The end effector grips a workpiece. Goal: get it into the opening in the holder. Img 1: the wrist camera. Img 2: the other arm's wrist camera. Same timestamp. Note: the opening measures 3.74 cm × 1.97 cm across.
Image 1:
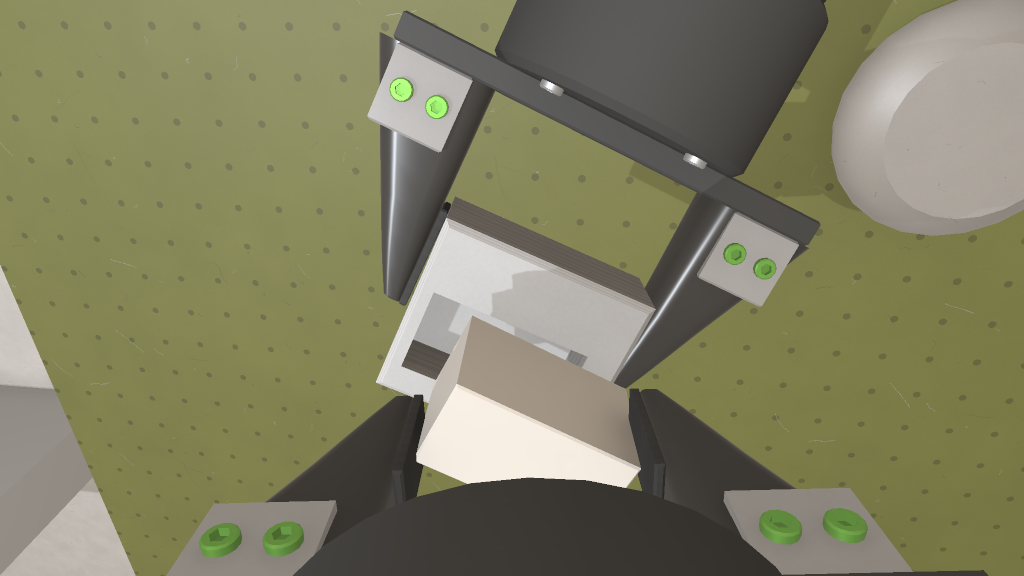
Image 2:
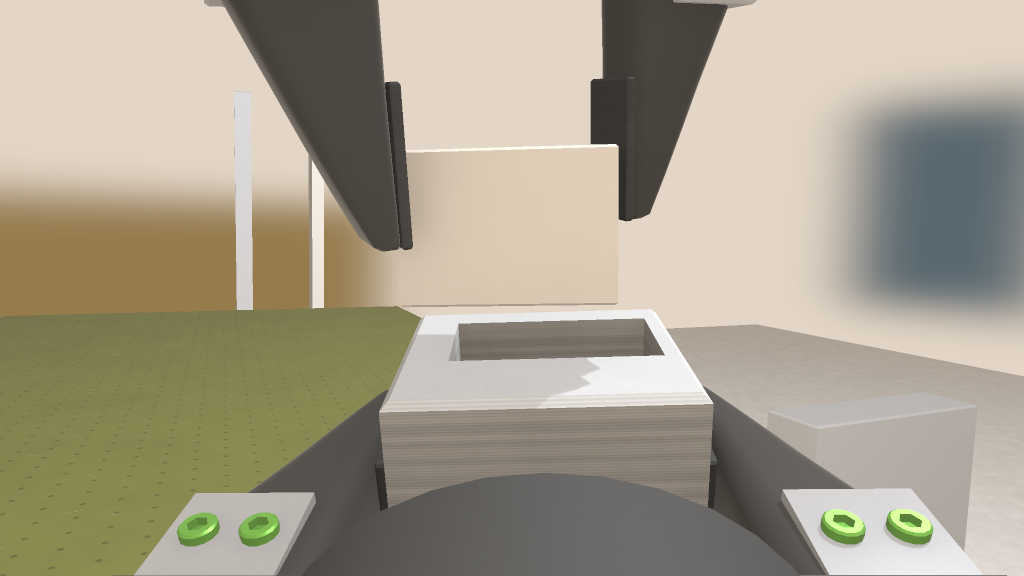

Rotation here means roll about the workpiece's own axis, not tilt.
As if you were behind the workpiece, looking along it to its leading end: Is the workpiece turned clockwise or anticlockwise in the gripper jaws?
clockwise
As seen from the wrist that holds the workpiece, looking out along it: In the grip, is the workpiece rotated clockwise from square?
yes
